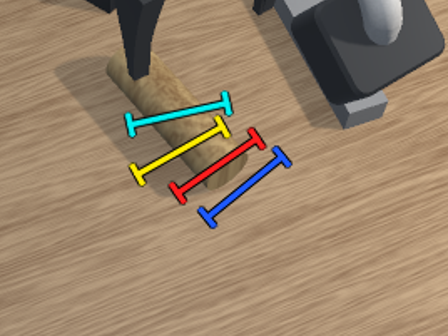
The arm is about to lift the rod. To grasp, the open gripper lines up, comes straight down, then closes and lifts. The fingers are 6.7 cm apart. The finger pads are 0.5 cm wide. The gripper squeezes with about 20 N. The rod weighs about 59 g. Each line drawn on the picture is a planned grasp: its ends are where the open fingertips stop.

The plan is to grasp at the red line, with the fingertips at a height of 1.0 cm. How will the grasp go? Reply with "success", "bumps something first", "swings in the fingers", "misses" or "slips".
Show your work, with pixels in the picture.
Open fingertips: (177, 193) and (256, 138)
Way in: clear.
The fingers overlap it by 2.4 cm from their tips.
Width at the pads: 3.3 cm
Once gripped, the pads press on it head-on.
Weight: about 59 g
Center of mass: (175, 113), 4.5 cm horizontally from the middle of where it's gripped
The pads can hold that.
Answer: success
